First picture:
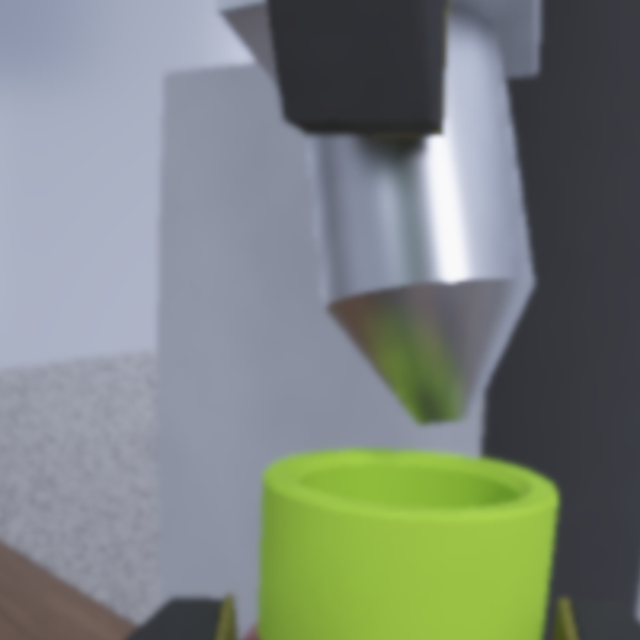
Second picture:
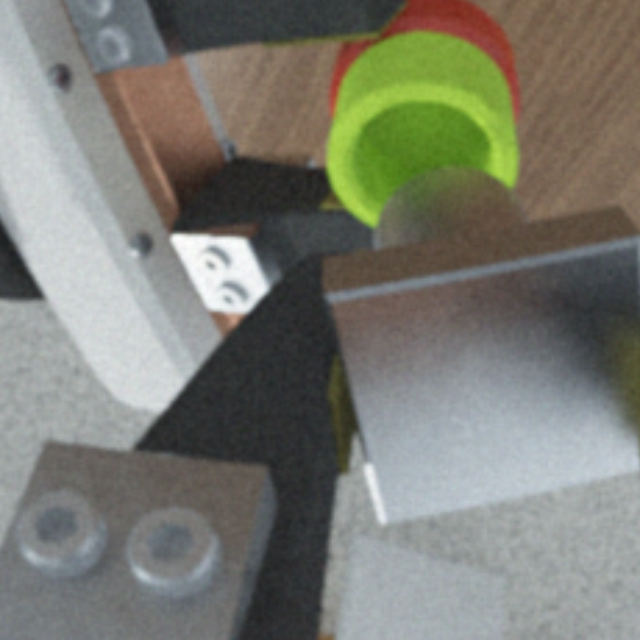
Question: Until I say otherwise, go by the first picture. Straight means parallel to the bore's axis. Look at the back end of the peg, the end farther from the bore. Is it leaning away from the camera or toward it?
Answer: Away

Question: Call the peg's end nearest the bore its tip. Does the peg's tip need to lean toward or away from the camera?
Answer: It needs to lean away from the camera.

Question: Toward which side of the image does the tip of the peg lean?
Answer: Right

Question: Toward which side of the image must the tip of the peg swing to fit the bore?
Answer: Left

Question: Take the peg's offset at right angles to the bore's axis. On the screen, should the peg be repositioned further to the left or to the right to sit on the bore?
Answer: It should be repositioned further to the left.

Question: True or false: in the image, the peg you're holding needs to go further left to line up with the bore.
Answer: True

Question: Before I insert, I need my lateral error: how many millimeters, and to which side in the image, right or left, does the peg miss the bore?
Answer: 3 mm, right

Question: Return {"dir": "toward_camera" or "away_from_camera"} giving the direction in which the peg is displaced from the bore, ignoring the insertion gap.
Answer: {"dir": "away_from_camera"}

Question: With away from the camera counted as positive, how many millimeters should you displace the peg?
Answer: -2 mm

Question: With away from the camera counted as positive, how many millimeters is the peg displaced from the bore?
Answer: 2 mm
